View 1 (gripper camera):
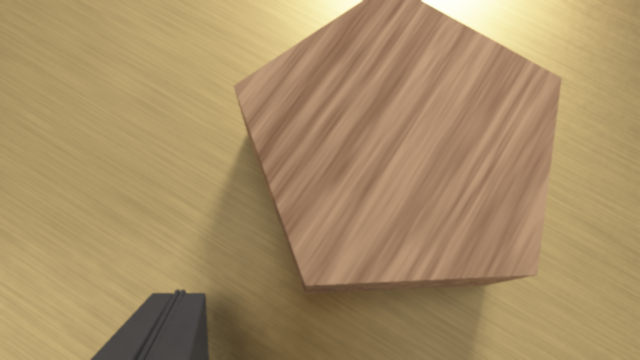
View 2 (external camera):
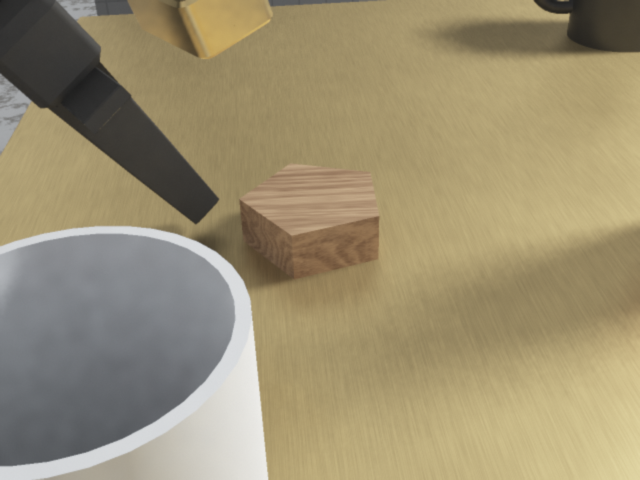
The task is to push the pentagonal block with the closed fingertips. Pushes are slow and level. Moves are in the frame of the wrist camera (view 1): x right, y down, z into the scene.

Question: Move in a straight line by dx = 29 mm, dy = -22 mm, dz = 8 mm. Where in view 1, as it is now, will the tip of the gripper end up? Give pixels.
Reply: (332, 209)

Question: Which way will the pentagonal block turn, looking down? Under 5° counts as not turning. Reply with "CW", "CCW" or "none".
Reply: none

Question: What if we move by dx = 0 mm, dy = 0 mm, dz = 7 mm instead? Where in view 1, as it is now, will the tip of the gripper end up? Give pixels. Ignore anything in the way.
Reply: (193, 316)

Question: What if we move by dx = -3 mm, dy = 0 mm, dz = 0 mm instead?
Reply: (168, 327)
